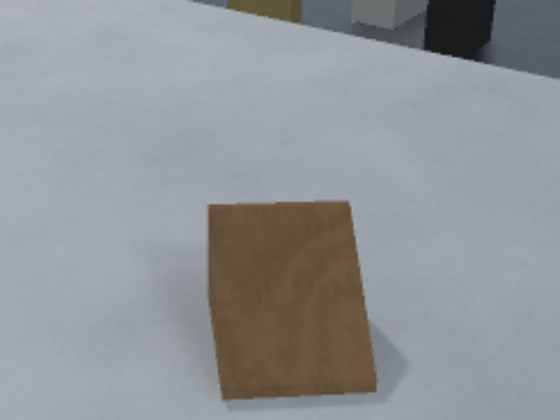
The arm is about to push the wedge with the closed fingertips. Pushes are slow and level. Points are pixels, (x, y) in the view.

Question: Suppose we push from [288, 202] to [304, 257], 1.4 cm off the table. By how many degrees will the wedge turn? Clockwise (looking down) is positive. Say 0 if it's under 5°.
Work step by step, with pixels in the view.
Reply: In the view, it goes mostly down.
The center of mass is at [285, 296]. Projected to the push's height, it's at [285, 274].
The push's line passes right of the center of mass.
Pushing down, right of the center of mass, turns it clockwise.
Answer: 26
